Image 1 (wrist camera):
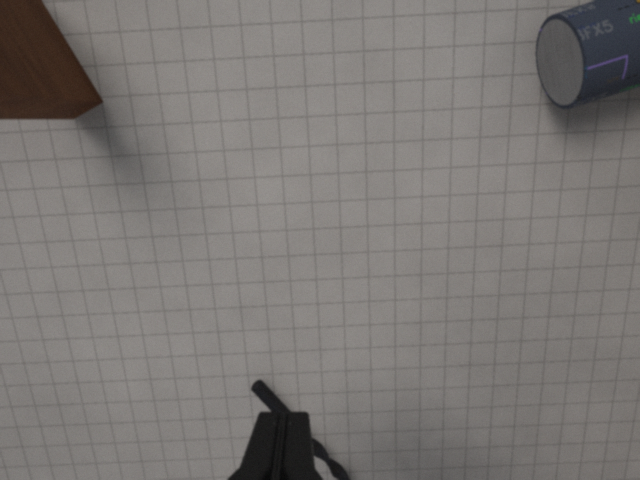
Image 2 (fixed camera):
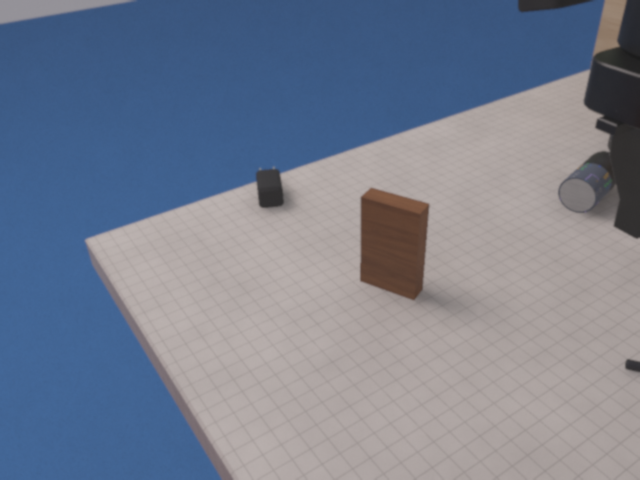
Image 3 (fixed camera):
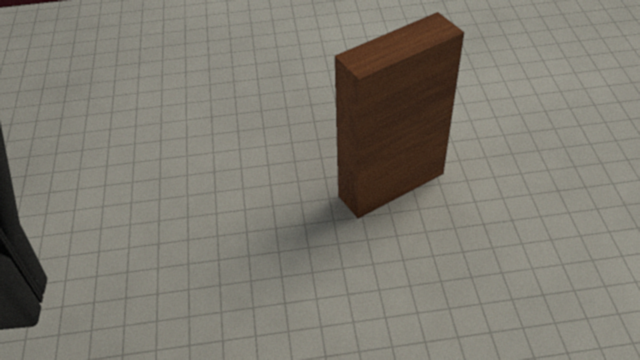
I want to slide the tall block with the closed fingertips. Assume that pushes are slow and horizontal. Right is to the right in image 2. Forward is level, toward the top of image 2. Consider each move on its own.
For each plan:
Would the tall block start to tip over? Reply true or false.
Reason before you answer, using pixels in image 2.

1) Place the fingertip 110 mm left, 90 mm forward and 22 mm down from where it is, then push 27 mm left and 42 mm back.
Center of mass: (392, 244)
Path: (423, 190) to (393, 223)
The push is 55 mm up, and the edge of the base is 7 mm past the center of mass.
Tipping takes table friction over about 0.1, and most tables have more.
Answer: true

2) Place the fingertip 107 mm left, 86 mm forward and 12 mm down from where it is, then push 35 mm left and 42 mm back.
Center of mass: (392, 244)
Path: (430, 181) to (388, 214)
The push is 65 mm up, and the edge of the base is 7 mm past the center of mass.
Tipping takes table friction over about 0.1, and most tables have more.
Answer: true
